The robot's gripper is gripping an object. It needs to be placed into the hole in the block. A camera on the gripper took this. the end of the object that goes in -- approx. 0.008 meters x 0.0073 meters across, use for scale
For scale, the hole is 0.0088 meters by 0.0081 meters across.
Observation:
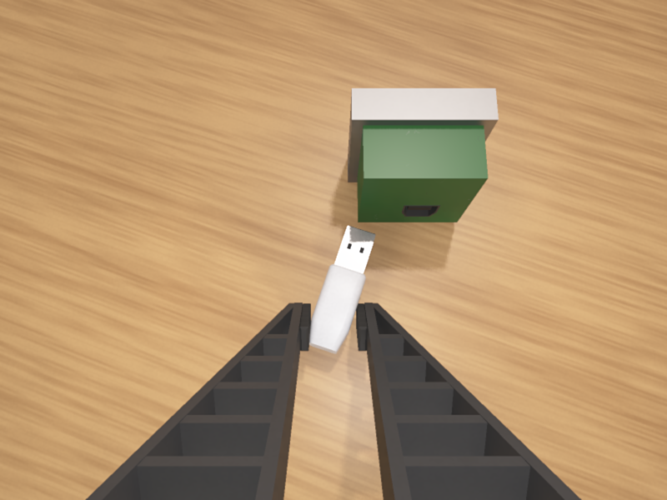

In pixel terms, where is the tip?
[361, 233]
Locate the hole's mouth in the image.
[419, 211]
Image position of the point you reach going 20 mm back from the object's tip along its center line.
[338, 300]
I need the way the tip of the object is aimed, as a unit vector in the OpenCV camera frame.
[0.32, -0.91, 0.27]
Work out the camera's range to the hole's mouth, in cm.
14.9 cm
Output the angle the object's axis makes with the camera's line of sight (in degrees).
72
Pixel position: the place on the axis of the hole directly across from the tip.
[420, 228]
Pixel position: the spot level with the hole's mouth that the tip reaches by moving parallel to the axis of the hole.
[361, 216]
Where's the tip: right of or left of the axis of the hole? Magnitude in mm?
16.3 mm left
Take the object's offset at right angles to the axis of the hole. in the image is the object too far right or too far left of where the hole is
too far left
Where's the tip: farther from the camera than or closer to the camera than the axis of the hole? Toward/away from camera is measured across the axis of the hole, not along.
farther
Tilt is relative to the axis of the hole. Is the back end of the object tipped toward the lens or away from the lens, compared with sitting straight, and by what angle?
Toward the lens, 3°
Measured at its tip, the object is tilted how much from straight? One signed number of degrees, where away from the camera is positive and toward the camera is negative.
+3°
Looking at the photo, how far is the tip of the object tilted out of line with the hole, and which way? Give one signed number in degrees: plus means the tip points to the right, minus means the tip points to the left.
18°
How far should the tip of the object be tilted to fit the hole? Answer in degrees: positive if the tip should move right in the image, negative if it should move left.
-18°
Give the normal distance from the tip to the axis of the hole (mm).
16.4
